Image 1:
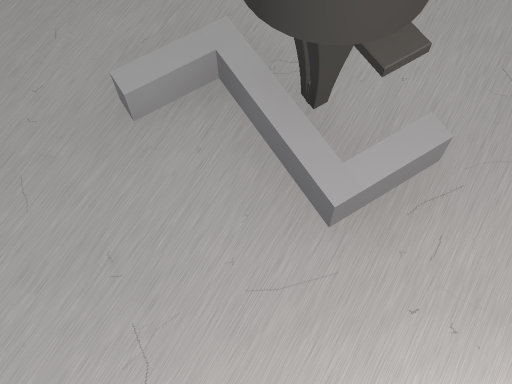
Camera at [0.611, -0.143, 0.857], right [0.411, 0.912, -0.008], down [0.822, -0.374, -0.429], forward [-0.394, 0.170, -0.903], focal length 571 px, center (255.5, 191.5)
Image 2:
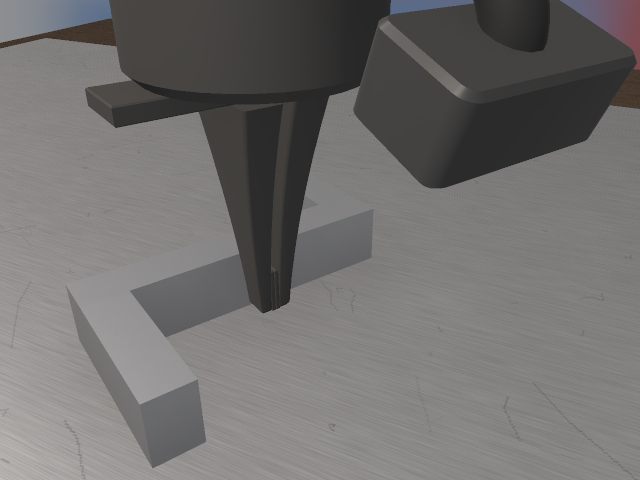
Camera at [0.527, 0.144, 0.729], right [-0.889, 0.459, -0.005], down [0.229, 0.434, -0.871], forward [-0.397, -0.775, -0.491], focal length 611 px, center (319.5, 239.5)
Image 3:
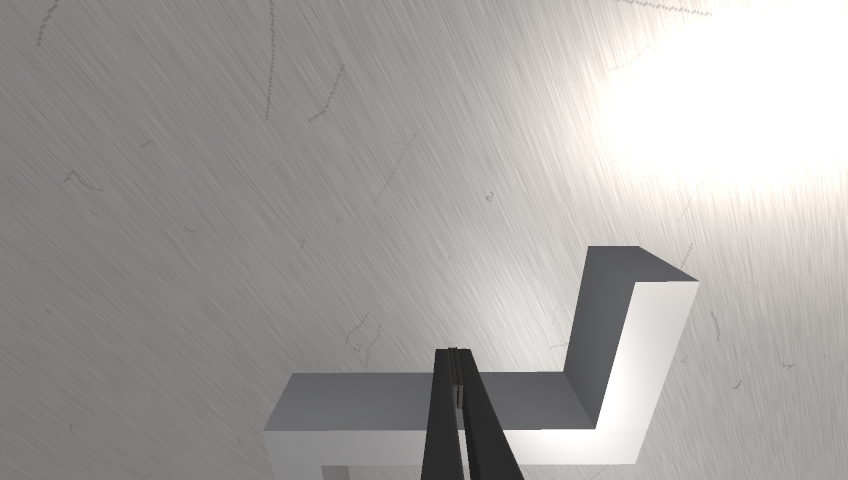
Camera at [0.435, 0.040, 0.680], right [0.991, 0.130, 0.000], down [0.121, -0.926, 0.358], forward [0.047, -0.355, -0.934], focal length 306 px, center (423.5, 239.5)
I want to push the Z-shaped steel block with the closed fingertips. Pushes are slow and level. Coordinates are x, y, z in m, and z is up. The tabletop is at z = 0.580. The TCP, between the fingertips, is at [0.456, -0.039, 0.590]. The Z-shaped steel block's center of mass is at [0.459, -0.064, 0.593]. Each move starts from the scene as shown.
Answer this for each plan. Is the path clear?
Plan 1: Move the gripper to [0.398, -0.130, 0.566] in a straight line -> No.
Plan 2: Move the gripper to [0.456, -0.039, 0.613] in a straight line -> Yes.
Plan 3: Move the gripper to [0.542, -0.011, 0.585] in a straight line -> No.
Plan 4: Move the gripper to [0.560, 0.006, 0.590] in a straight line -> No.
